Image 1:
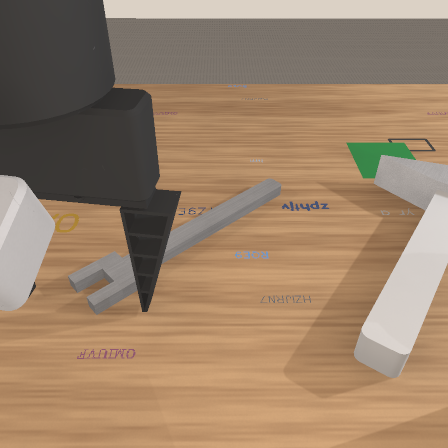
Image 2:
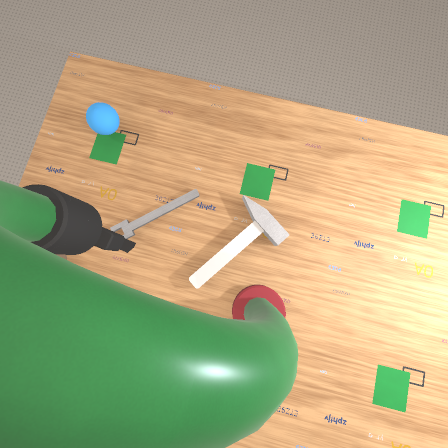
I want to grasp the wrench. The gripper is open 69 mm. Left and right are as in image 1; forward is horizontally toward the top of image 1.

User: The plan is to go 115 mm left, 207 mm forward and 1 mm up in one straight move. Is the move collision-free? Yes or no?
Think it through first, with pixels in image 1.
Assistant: Path of the gripper's tip: (87, 298) to (21, 133)
Height above the table: 3 mm to 4 mm
After 13 mm, a finger hits the wrench at (138, 278).
Answer: No
